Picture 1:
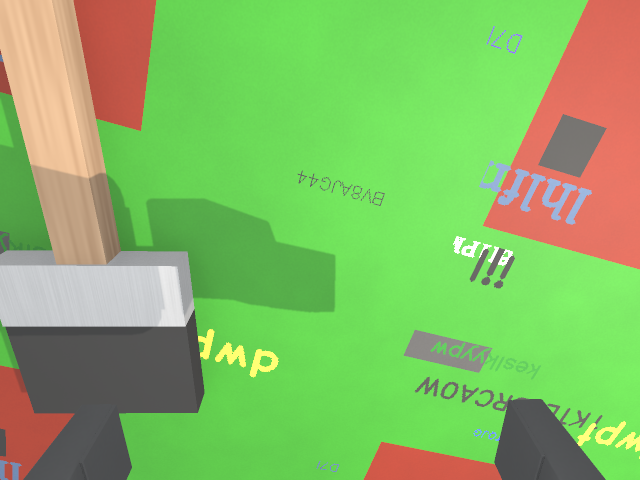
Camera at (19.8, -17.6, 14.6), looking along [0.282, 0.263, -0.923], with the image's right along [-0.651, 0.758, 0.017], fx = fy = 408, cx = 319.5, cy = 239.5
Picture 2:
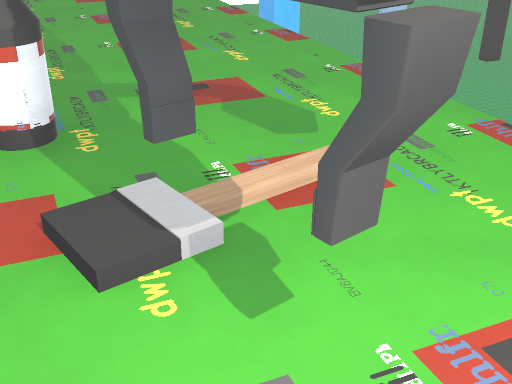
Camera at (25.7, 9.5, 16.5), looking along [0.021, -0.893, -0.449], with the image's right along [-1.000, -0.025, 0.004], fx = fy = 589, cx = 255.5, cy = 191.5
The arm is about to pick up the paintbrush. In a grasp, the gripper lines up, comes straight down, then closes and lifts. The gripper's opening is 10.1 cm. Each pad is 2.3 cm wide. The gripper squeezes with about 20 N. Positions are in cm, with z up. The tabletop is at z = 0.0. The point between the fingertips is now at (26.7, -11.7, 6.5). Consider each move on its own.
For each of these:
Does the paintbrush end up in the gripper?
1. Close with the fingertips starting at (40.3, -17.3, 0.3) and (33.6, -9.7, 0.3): No.
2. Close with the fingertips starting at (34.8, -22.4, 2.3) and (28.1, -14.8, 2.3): No.
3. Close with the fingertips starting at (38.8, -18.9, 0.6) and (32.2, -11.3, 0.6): Yes.
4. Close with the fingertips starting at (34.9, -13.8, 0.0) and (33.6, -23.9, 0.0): No.
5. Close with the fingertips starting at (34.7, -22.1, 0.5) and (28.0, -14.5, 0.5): Yes.
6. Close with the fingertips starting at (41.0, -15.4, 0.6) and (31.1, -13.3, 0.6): No.
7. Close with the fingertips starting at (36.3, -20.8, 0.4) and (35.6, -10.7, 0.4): No.
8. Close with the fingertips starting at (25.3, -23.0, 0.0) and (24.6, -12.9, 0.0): No.
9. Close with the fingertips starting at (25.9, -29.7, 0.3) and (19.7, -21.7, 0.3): Yes.
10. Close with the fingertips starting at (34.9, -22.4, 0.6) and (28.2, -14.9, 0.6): Yes.
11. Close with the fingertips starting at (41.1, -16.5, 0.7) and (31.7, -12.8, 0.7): No.
